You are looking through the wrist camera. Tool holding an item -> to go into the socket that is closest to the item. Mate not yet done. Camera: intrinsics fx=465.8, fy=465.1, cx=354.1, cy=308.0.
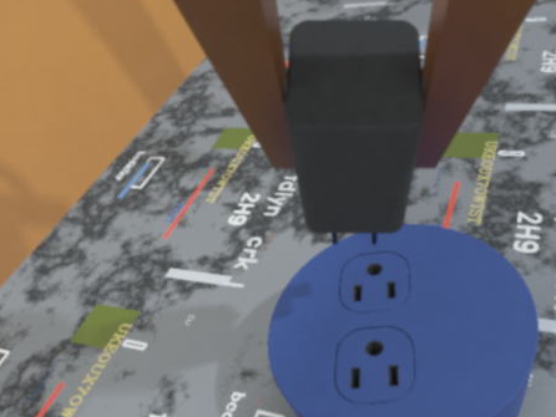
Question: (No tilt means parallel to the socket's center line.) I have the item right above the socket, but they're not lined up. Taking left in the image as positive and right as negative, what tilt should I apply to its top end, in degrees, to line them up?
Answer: 7°
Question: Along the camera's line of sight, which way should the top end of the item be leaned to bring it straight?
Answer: Away from the camera
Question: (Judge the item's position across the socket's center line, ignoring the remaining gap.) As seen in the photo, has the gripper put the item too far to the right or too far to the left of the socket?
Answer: It has put it too far to the left.
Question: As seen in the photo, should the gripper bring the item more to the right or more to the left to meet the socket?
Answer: It should bring it more to the right.
